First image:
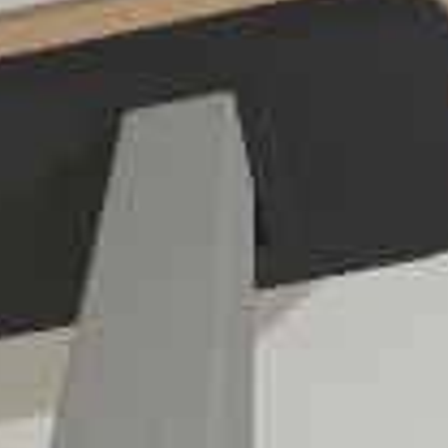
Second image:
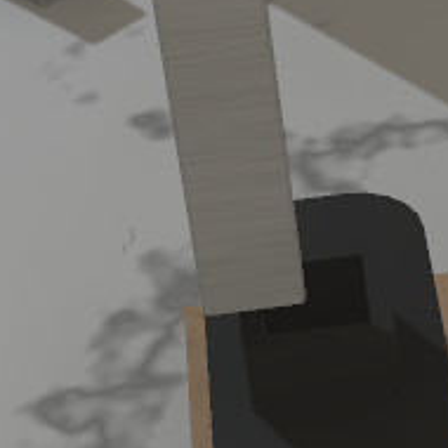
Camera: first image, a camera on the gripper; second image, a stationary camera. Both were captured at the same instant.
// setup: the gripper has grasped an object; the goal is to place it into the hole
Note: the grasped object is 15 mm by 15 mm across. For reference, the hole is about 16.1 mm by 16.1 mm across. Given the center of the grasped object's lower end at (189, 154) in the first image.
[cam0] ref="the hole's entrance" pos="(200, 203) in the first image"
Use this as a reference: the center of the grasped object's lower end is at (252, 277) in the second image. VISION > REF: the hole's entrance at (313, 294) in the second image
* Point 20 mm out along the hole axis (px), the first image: (196, 257)
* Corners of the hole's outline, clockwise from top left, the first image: (130, 160), (246, 137), (270, 246), (156, 268)
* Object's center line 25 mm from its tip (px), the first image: (182, 218)
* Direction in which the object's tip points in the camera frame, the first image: [0.02, -0.29, 0.96]
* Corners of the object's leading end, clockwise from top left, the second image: (199, 253), (298, 240), (306, 302), (203, 316)
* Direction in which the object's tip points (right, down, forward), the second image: [0.10, 0.83, 0.56]
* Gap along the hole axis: 4.3 mm
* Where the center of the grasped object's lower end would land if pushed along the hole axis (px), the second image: (255, 300)
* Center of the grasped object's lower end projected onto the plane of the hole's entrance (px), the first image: (190, 144)
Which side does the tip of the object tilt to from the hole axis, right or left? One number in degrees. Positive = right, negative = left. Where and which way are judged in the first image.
0
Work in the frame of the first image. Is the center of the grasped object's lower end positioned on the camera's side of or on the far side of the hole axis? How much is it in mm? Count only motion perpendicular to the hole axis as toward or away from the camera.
8.3 mm to the camera's side
